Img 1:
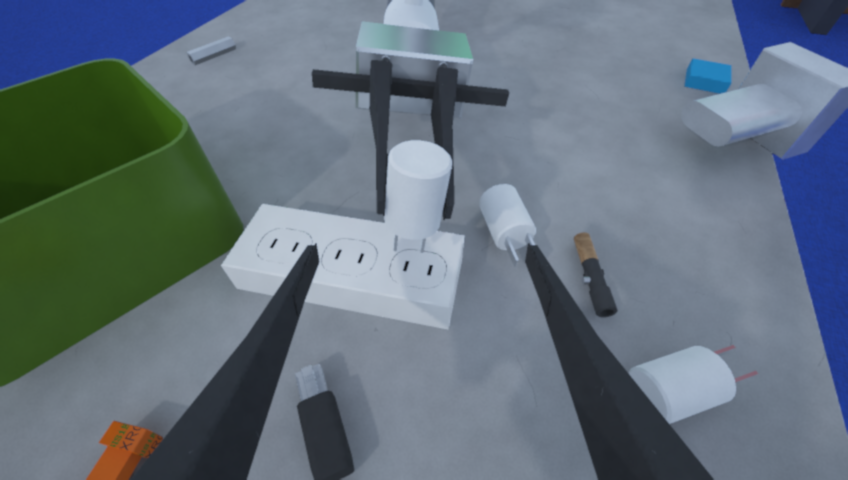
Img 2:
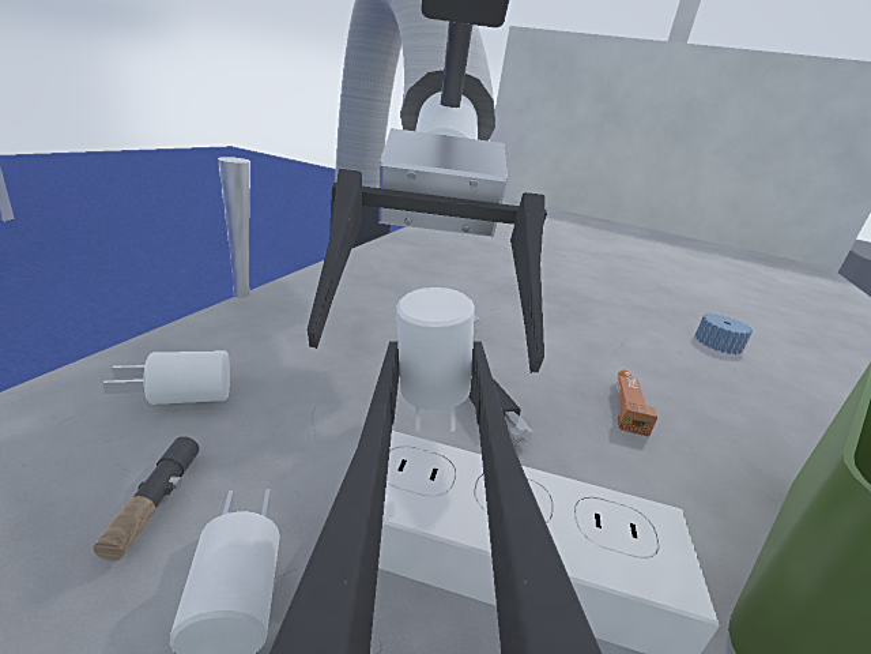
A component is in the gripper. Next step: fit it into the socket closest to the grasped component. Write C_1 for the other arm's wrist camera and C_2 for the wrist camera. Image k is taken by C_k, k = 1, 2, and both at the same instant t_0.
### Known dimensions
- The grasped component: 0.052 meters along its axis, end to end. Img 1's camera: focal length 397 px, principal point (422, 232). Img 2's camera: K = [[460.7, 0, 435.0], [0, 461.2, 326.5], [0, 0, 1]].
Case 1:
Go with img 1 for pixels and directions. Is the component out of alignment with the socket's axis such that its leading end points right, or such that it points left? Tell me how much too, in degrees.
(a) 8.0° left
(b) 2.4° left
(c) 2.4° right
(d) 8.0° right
a

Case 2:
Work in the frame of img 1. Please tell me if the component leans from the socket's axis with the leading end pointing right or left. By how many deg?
8.0° left

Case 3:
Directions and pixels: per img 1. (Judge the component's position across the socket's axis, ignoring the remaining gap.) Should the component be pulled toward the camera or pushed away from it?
pushed

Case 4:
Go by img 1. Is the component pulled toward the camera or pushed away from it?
pulled

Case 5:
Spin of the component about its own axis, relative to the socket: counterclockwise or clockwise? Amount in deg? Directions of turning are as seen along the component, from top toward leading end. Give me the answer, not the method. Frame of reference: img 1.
13.9° counterclockwise

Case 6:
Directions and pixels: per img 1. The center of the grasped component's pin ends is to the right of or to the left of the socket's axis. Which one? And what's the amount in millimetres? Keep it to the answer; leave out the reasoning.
4 mm left

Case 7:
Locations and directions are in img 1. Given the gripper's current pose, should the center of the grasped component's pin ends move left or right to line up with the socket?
Right

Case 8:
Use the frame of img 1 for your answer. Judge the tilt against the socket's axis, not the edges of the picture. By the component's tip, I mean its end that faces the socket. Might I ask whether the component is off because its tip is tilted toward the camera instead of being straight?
Yes

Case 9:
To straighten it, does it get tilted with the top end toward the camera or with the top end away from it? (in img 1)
Top toward

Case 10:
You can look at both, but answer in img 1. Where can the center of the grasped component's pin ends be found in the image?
(408, 247)

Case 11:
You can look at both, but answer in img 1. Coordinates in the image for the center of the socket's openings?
(417, 268)

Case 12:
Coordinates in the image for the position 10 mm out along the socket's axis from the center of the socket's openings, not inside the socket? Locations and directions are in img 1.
(417, 256)

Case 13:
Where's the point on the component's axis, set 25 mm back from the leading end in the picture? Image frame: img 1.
(413, 208)

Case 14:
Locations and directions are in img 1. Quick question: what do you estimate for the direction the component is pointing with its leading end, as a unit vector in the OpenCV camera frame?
[-0.12, 0.71, 0.70]

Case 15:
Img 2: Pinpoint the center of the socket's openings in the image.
(418, 469)

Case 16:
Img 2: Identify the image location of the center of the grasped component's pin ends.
(435, 425)

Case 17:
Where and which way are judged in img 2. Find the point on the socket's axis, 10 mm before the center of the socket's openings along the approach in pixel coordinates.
(421, 449)

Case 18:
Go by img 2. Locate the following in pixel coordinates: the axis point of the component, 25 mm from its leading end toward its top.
(435, 371)

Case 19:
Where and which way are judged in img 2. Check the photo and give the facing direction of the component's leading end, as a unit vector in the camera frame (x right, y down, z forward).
[0.00, 0.86, 0.52]

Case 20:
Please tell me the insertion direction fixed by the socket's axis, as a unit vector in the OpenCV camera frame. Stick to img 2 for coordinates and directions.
[-0.14, 0.89, 0.44]

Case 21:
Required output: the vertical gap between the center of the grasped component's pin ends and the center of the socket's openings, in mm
20

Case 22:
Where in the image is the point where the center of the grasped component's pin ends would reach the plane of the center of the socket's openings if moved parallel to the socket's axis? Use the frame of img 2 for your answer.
(428, 466)

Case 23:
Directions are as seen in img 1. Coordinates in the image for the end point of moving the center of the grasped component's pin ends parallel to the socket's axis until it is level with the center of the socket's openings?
(410, 271)

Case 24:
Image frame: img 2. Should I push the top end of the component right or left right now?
Right

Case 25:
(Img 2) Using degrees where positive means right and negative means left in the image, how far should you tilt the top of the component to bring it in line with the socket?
7.3°
